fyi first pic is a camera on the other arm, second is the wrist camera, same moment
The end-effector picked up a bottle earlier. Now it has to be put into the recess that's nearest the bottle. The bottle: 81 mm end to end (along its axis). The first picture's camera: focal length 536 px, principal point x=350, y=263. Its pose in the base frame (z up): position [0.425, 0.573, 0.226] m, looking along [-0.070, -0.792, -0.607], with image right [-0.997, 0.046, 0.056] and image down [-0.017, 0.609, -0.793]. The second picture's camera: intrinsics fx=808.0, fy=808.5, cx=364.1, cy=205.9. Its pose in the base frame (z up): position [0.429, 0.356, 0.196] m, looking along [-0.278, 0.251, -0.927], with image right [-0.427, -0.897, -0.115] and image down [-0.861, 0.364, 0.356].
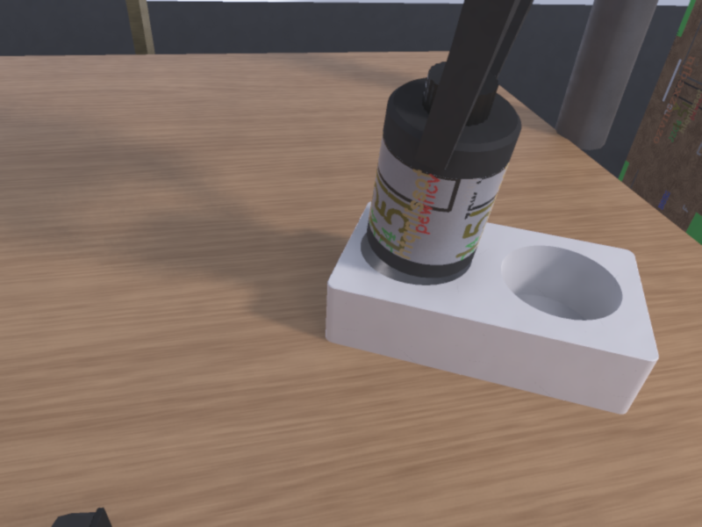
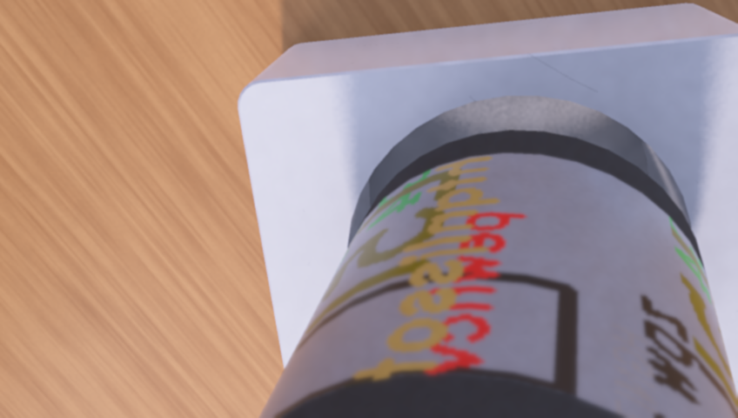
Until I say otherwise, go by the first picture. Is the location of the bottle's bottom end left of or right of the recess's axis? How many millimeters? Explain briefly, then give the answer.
Leading end at x=420, y=240, recess at x=416, y=249
Gap along the axis ≈ 5.3 mm
Pushed straight in, it lands at x=418, y=249
Its miss has a component of 2.8 px right
Scale that way ≈ 2.13 px/mm
Offset = 2.8 / 2.13 = 1.3 mm
So: Right, 1.3 mm
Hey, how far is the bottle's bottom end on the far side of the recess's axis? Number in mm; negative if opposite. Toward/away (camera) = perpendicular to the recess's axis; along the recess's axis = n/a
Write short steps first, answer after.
The first picture: leading end at x=420, y=240, recess at x=416, y=249
The second picture: leading end at x=521, y=284, recess at x=515, y=262
Let g be the gap along the axis, d the offset away from the first picture's camera, and s the offset to the right in the first picture
s ≈ 1.3 mm
In the first picture it looks 4.5 mm out along the axis: 0.82 g + 0.57 d = 4.5
In the second picture it looks 0.4 mm across the axis (right is positive): 1.0 d + 0.02 s = 0.4
Solving: g = 5.2 mm, d = 0.4 mm
So: 0.4
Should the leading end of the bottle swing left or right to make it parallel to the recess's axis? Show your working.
Leading end at x=420, y=240
30 mm back along its center line: x=433, y=189
If it were straight, that would be at x=429, y=183
The difference has a component of 5.0 px right
At about 2.35 px/mm, that's 5.0 / 2.35 = 2.1 mm
Its rear end leans asin(2.1 / 30) = 4° that way, so its leading end points left
So: Right
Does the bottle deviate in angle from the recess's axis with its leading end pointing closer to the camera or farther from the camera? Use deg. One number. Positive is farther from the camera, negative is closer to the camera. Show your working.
Leading end at x=420, y=240
30 mm back along its center line: x=433, y=189
If it were straight, that would be at x=429, y=183
The difference has a component of 4.8 px closer to the camera
At about 1.12 px/mm, that's 4.8 / 1.12 = 4.3 mm
Its rear end leans asin(4.3 / 30) = 8° that way, so its leading end points farther from the camera
So: 8
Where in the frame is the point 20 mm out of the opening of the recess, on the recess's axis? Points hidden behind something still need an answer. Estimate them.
x=421, y=213
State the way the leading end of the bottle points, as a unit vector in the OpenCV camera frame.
[-0.10, 0.69, 0.72]
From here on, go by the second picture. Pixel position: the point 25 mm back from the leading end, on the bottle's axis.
x=507, y=390
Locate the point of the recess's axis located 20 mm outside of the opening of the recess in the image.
x=524, y=325
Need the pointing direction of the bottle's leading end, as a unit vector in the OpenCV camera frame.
[0.24, -0.44, 0.87]
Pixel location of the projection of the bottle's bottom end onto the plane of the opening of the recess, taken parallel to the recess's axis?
x=518, y=269
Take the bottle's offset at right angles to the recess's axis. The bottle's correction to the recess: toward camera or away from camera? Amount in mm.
Toward camera, 1.3 mm.
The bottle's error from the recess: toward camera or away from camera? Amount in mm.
Away from camera, 1.3 mm.
